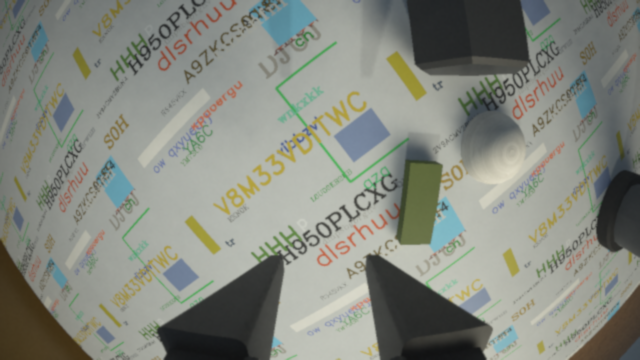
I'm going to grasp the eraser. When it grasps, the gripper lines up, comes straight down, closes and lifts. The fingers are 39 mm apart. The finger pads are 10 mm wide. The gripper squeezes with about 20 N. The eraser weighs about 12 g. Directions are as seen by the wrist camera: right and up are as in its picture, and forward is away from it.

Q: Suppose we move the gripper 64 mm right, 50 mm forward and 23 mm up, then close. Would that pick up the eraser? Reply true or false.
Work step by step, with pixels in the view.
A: Open fingertips: (391, 206) and (445, 204)
Their height above the table: 6 mm
Way in: clear.
The fingers overlap it by 6 mm from their tips.
Width at the pads: 22 mm
Once gripped, the pads press on it head-on.
Weight: about 12 g
Center of mass: (418, 203), 2 mm horizontally from the middle of where it's gripped
The pads can hold that.
Answer: true

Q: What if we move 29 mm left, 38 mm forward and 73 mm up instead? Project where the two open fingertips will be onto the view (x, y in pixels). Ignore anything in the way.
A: (245, 125) and (308, 124)

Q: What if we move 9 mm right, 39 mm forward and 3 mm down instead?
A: (307, 250) and (370, 249)
